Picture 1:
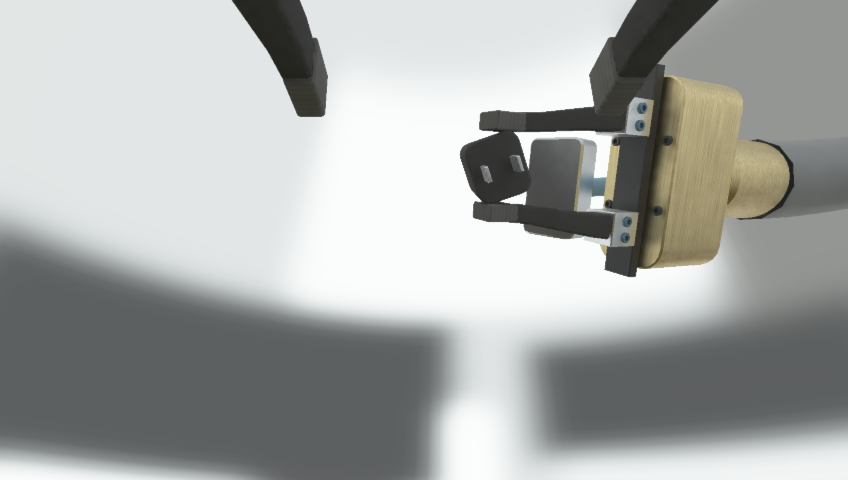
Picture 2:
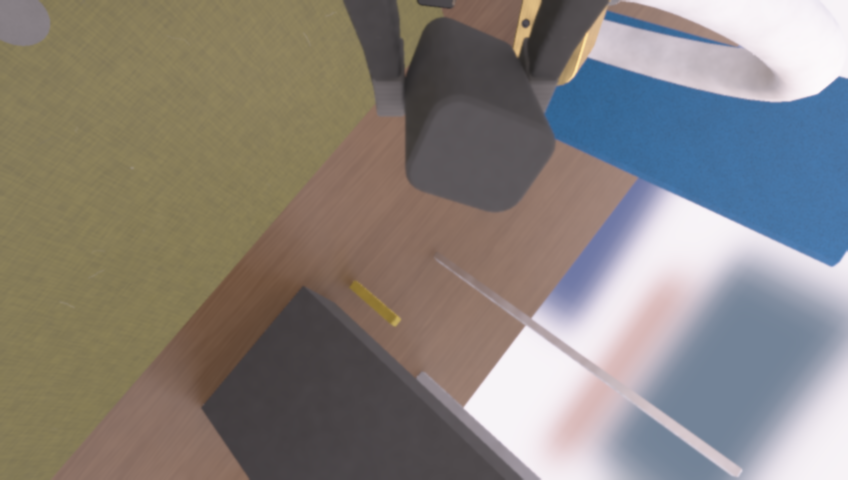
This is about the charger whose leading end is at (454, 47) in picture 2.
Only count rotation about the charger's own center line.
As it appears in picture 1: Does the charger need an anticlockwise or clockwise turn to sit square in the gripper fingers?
Clockwise
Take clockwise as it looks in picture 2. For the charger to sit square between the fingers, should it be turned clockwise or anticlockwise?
Anticlockwise
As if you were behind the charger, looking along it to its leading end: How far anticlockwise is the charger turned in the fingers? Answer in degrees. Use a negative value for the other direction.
-22
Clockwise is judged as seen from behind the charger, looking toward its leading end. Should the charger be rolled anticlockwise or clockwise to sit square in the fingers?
Anticlockwise
